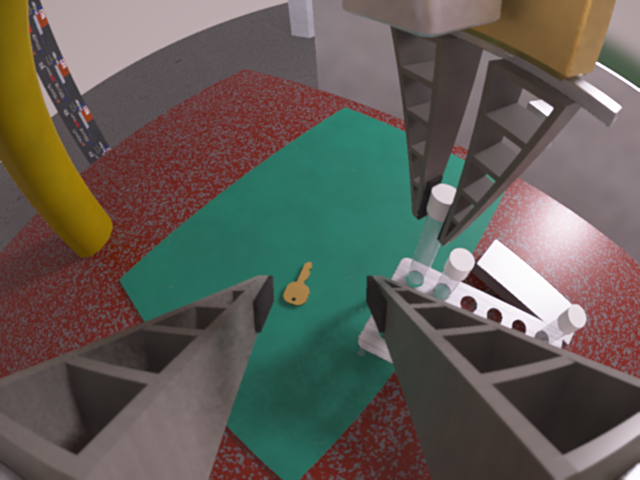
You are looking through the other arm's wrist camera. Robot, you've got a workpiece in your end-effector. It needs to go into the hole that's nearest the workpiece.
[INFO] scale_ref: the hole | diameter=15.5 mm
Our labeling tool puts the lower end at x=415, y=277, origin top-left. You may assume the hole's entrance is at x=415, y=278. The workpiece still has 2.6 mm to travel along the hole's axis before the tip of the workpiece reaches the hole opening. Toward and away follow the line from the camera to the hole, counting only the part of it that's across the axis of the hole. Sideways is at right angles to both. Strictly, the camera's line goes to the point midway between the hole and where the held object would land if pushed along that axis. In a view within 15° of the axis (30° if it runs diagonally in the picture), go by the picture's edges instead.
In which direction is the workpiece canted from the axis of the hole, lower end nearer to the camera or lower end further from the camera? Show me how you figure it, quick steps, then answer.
If it were straight, the workpiece would be seen about 31° from end-on
It's seen about 36° from end-on
Its back end leans 36 - 31 = 5° further from the camera, so its lower end points nearer to the camera
Answer: Nearer
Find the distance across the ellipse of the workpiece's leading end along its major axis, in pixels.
16 px
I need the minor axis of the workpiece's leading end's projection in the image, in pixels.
13 px
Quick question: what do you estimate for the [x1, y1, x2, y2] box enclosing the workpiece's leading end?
[407, 270, 423, 284]
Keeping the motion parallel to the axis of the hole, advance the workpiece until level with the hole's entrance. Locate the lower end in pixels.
x=415, y=278
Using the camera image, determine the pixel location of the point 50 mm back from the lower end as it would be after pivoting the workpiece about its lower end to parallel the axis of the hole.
x=431, y=241
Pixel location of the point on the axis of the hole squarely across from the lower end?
x=415, y=277
